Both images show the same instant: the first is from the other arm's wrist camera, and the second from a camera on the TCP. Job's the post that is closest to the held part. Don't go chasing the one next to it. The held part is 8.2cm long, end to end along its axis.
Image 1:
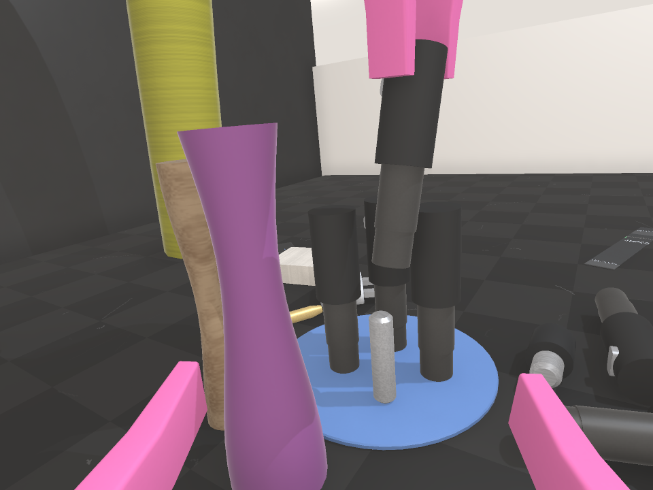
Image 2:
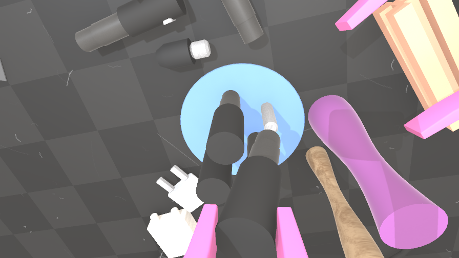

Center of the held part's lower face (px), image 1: (390, 264)
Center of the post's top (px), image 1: (380, 314)
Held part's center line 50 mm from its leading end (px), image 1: (406, 138)
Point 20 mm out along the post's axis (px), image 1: (378, 270)
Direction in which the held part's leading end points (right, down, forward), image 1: [-0.09, 0.98, 0.18]
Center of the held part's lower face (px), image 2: (268, 140)
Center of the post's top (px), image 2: (271, 129)
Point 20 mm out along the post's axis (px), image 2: (274, 143)
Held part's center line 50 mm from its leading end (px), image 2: (256, 187)
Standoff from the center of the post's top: 22 mm
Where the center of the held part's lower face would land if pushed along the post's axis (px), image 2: (265, 125)
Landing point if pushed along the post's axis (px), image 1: (392, 312)

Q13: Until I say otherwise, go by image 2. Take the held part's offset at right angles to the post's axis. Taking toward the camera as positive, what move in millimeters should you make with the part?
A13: -4 mm

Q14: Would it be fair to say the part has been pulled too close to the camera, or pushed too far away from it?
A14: pulled

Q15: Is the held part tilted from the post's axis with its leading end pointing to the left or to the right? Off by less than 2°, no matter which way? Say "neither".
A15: Right

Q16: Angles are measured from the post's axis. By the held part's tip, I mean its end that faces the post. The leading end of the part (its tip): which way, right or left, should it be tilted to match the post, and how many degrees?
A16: Left, 10°

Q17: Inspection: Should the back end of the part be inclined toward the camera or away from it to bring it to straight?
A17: The back end should be inclined 6° away from the camera.

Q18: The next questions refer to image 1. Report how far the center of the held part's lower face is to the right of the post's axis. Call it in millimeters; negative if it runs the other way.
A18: +5
